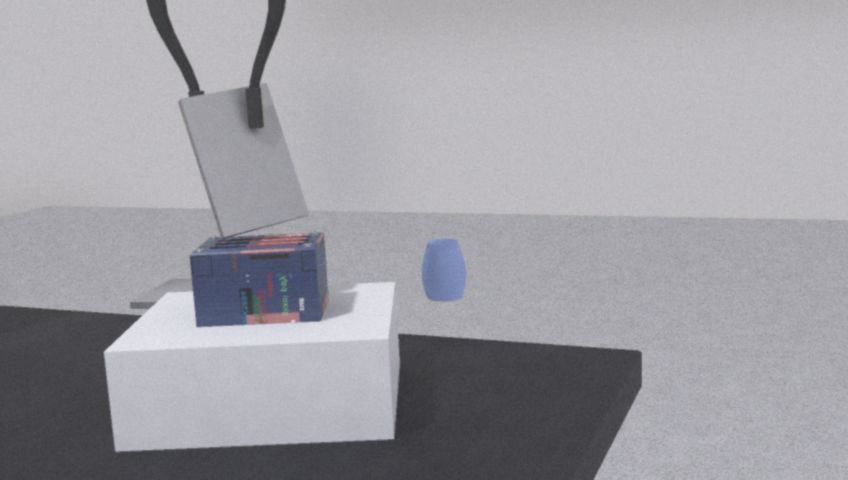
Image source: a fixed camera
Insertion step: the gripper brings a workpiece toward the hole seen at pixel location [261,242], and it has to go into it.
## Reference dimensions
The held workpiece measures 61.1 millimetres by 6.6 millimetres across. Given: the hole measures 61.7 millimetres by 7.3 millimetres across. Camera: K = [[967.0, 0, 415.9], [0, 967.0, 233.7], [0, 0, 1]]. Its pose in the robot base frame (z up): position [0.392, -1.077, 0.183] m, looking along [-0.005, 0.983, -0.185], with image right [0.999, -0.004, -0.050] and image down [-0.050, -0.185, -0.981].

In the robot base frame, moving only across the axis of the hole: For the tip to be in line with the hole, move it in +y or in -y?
-y
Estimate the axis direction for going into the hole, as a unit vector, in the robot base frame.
[0.00, 0.00, -1.00]
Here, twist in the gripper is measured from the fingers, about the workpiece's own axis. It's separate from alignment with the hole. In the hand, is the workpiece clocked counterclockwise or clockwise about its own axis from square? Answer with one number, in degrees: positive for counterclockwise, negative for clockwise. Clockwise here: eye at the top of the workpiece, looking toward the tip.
30.2
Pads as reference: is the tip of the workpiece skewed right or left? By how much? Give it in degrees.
Right, 15.4°
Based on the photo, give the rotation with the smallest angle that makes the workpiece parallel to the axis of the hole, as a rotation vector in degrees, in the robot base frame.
[13, 15, 0]
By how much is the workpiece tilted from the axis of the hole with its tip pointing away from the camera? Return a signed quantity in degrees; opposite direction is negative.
-15.7
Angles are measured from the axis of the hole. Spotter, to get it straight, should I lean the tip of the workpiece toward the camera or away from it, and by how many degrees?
Away from the camera, 15.7°
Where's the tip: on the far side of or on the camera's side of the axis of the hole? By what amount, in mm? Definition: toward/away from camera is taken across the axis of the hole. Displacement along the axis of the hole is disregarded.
Hard to tell from this view: somewhere between 5.0 mm to the far side and 20.0 mm to the far side. A closer look or another angle would help.
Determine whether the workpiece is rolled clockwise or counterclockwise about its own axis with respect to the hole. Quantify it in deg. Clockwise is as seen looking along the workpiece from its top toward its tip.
Counterclockwise, 32.0°
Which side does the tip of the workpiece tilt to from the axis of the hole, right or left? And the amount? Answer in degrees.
Right, 12.9°
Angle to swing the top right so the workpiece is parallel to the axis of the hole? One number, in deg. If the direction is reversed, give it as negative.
12.9
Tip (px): (266, 226)
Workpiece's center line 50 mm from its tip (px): (243, 154)
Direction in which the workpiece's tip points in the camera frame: [0.31, 0.95, -0.05]
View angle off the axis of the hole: 79.5°
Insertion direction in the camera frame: [0.05, 0.98, 0.19]
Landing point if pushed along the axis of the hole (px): (267, 238)
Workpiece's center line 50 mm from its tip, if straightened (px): (260, 150)
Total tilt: 20.2°
